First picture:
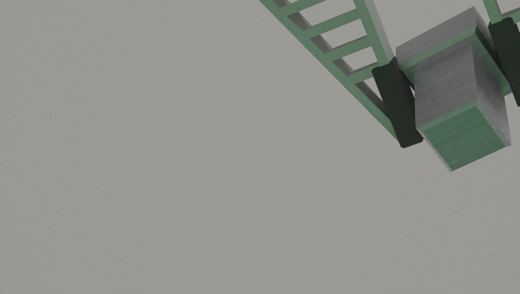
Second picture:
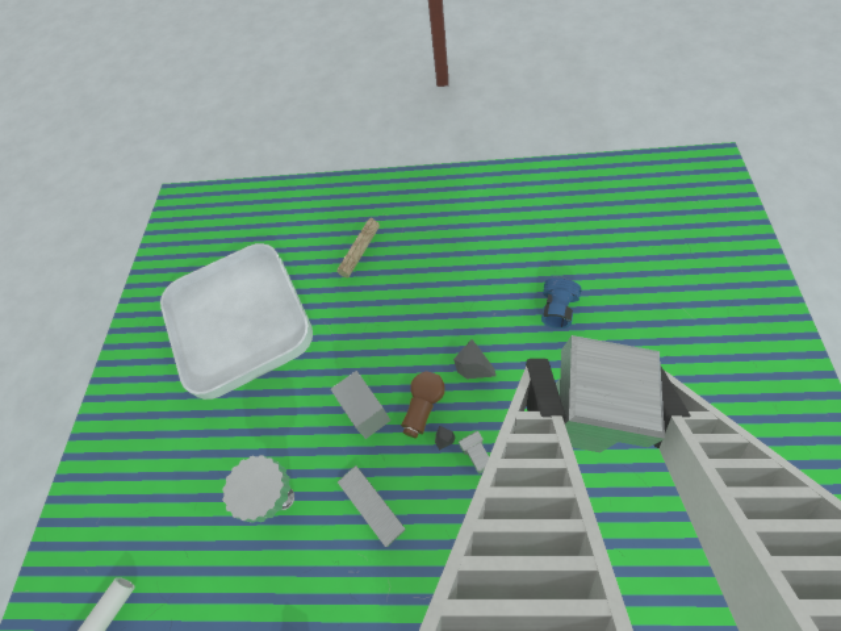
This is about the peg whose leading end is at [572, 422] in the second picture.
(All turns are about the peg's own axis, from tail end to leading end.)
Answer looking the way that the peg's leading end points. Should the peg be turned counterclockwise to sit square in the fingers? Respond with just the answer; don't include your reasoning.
Yes
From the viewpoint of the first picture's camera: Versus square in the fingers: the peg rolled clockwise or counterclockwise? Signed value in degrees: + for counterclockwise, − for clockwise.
9.9
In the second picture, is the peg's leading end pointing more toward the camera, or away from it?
Away
